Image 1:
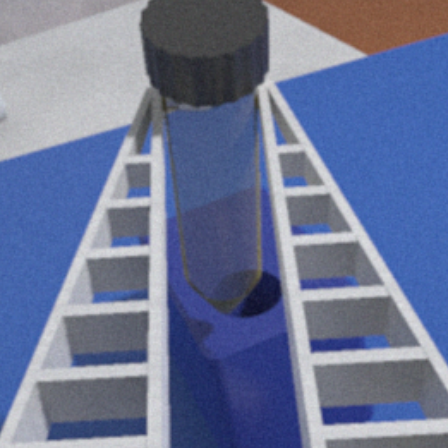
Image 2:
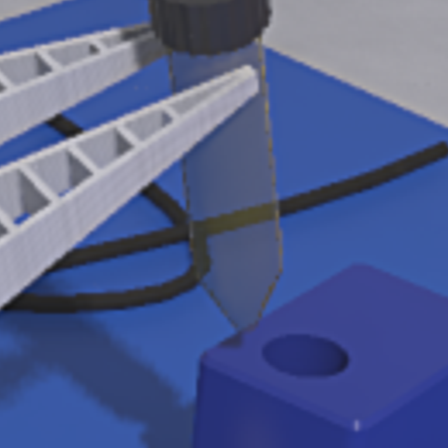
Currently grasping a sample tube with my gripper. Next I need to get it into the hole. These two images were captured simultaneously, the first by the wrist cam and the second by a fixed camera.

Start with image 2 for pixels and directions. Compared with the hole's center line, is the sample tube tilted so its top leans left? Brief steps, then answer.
Leading end at (245, 325)
50 mm back along its center line: (227, 163)
If it were straight, that would be at (265, 134)
The difference has a component of 33.6 px left
At about 4.38 px/mm, that's 33.6 / 4.38 = 7.7 mm
Its top leans asin(7.7 / 50) = 9° that way, so its leading end points right
Answer: yes

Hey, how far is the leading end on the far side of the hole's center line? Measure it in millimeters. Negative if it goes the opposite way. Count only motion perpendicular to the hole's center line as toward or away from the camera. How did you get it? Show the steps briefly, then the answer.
Image 2: leading end at (245, 325), hole at (305, 355)
Image 1: leading end at (225, 306), hole at (247, 292)
Let g be the gap along the axis, d the offset away from image 2's camera, and s the offset to the right in image 2
s ≈ -15.3 mm
In image 2 it looks 5.5 mm out along the axis: 0.87 g + 0.49 d + 0.01 s = 5.5
In image 1 it looks -6.8 mm across the axis (right is positive): -0.76 d + 0.66 s = -6.8
Solving: g = 8.9 mm, d = -4.3 mm
Answer: -4.3

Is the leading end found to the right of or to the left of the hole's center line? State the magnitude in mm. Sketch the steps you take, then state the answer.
Leading end at (245, 325), hole at (305, 355)
Gap along the axis ≈ 8.8 mm
Pushed straight in, it lands at (242, 357)
Its miss has a component of 62.8 px left
Scale that way ≈ 4.1 px/mm
Offset = 62.8 / 4.1 = 15.3 mm
Answer: 15.3 mm left

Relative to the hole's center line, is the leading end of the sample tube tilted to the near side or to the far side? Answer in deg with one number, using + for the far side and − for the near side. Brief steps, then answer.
If it were straight, the sample tube would be seen about 61° from end-on
It's seen about 47° from end-on
Its top leans 61 - 47 = 14° to the near side, so its leading end points to the far side
Answer: 14
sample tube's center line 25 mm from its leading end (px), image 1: (221, 252)
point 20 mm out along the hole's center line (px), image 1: (236, 239)
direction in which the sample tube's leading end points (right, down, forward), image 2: [0.09, 0.64, 0.76]
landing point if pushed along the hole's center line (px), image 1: (230, 330)

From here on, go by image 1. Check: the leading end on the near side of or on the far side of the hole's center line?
near side

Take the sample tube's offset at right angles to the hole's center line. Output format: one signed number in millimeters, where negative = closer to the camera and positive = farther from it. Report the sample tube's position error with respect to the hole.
-14.2

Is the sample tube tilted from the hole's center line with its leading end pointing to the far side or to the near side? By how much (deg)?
16° to the far side
